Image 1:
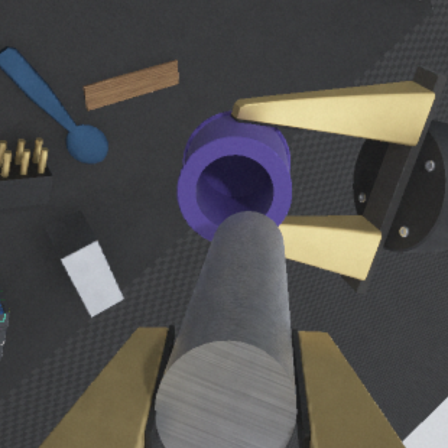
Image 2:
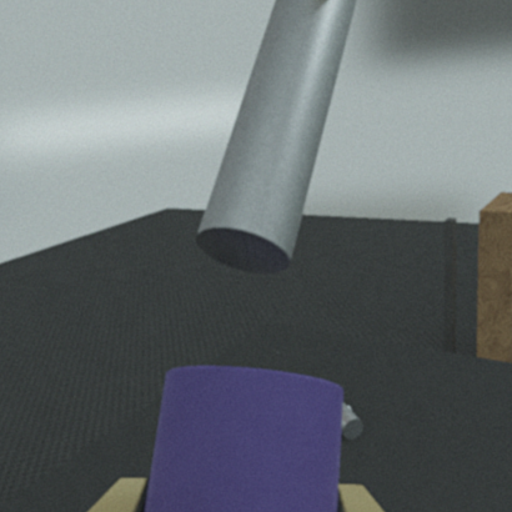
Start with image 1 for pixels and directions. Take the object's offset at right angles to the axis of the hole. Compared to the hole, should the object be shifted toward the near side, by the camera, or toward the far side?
Toward the near side, 7.9 mm.
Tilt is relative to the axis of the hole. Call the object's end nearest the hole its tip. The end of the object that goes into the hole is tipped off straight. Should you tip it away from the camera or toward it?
toward
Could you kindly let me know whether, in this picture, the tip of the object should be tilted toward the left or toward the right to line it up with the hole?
The tip should be tilted toward the left.
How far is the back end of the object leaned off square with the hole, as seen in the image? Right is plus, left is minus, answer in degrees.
-2°
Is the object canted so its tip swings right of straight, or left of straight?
Right
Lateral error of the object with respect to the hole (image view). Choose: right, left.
Right
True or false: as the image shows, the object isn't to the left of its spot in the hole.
True
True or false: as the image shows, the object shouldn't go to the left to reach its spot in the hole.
False
